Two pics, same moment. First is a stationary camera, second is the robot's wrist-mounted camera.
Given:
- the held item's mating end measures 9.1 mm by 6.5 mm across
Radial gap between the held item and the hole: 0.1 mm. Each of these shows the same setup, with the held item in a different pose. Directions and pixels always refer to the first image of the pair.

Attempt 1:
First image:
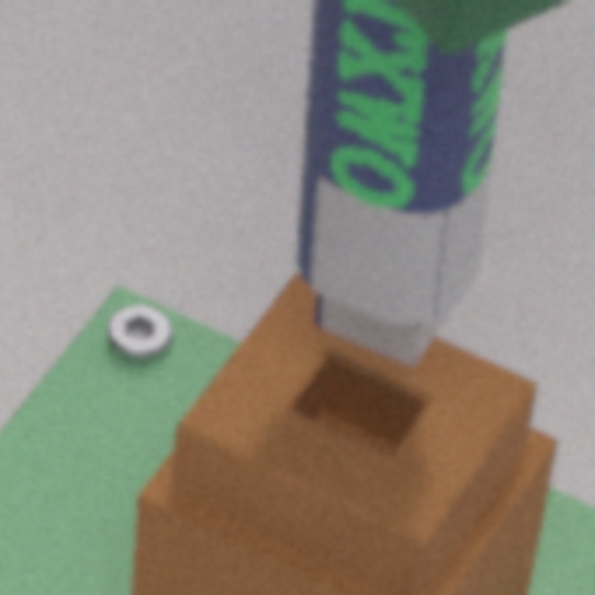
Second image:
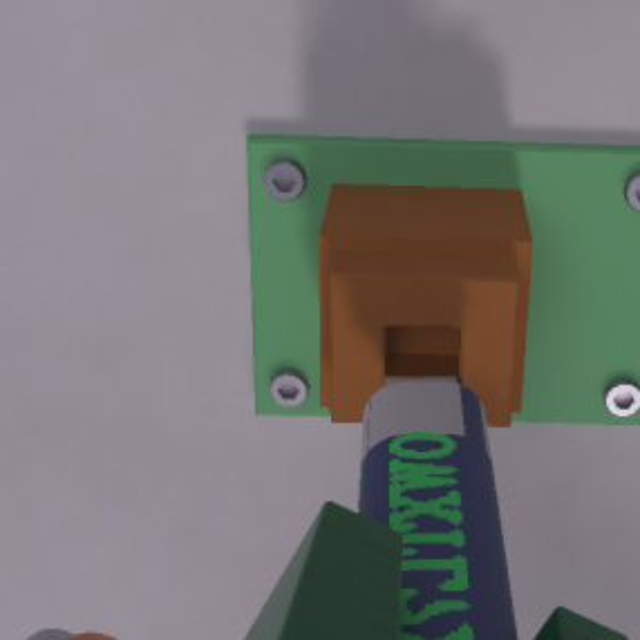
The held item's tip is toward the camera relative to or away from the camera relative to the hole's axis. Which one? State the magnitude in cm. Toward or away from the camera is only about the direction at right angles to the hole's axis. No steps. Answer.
0.29 cm away
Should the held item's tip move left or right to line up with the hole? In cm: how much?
0.10 cm left
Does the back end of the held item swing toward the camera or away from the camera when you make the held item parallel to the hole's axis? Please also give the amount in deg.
1 degree toward
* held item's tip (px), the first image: [382, 321]
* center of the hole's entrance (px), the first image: [358, 402]

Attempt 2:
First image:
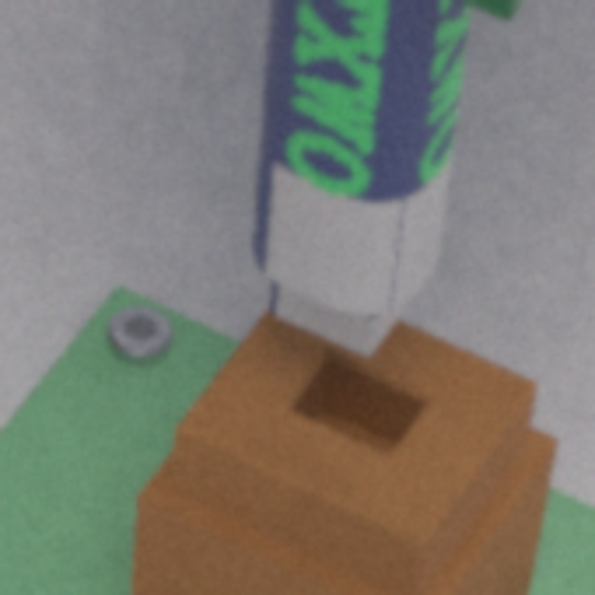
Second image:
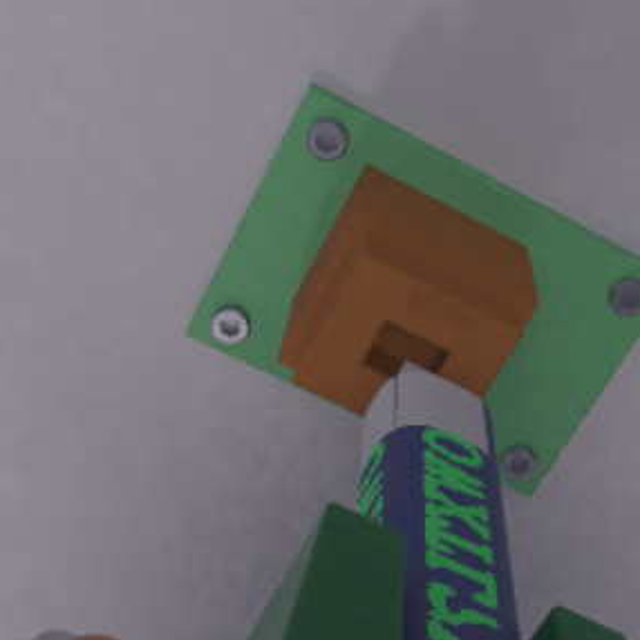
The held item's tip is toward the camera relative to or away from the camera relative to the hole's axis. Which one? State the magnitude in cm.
0.07 cm toward
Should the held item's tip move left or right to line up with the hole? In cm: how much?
0.25 cm right
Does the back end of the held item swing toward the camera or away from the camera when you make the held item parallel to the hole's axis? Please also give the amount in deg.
0 degrees
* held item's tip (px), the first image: [338, 310]
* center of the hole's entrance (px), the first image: [358, 402]

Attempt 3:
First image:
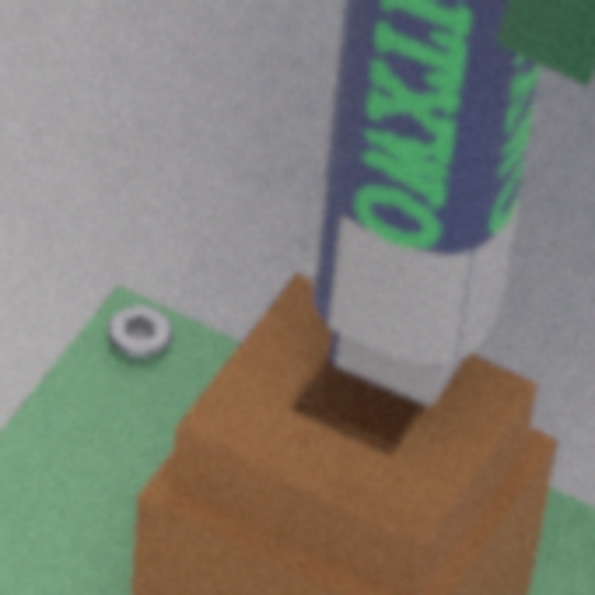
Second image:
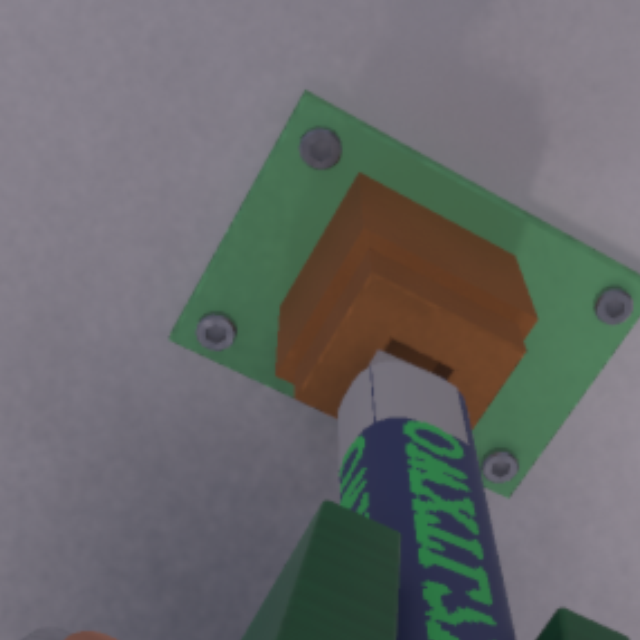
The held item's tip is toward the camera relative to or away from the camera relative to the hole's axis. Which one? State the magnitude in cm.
0.45 cm toward
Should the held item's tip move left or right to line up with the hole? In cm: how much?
0.27 cm left
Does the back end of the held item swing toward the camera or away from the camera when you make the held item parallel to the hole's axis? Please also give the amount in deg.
0 degrees
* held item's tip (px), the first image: [398, 358]
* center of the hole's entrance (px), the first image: [358, 402]

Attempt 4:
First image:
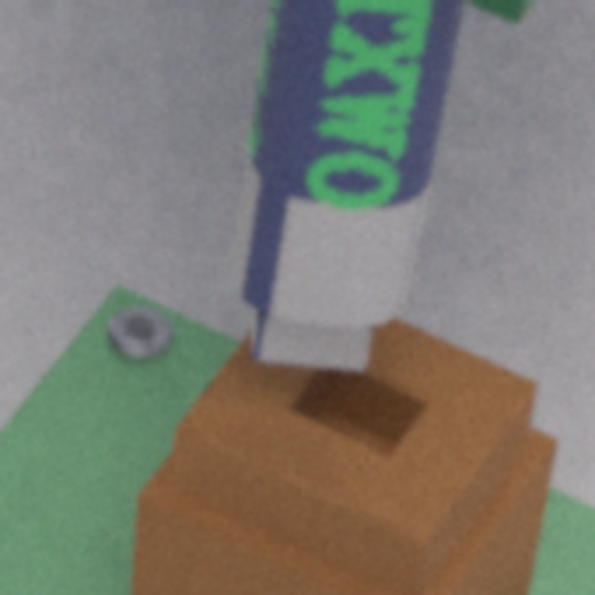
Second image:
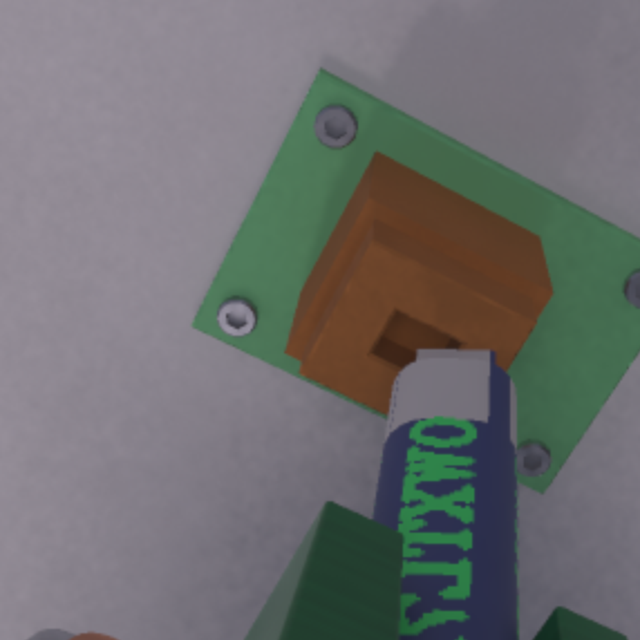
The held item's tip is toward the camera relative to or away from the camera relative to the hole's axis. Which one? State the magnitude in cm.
0.14 cm toward
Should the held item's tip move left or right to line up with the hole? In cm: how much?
0.47 cm right
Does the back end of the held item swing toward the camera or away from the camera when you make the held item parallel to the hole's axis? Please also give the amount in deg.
5 degrees toward
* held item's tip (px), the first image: [307, 338]
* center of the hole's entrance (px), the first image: [358, 402]
